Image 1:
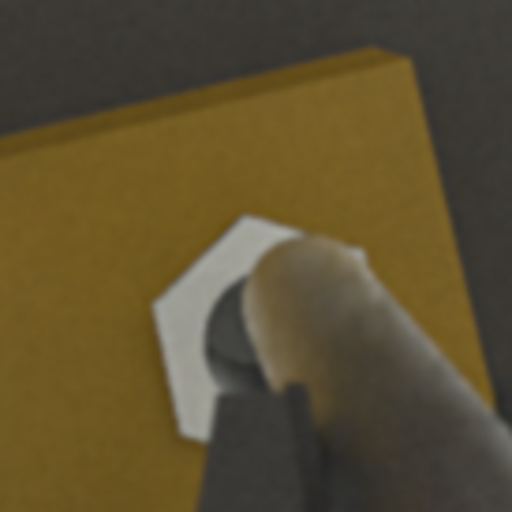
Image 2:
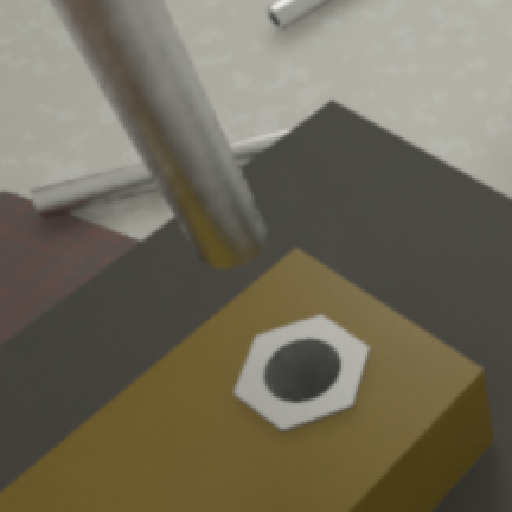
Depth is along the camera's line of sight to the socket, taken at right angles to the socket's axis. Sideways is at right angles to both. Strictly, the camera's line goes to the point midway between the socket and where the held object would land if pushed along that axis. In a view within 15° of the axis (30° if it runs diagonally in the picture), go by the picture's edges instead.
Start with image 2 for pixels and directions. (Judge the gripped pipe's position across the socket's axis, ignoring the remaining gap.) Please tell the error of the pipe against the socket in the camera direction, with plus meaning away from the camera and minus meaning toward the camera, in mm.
+8 mm

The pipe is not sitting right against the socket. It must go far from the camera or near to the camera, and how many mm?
Near to the camera, by 8 mm.

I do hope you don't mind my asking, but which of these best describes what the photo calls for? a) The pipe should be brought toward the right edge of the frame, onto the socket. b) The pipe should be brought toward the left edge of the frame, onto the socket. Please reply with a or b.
a

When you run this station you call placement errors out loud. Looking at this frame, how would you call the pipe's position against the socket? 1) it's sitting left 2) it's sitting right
1

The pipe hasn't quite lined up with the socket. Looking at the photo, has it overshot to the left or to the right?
It has overshot to the left.
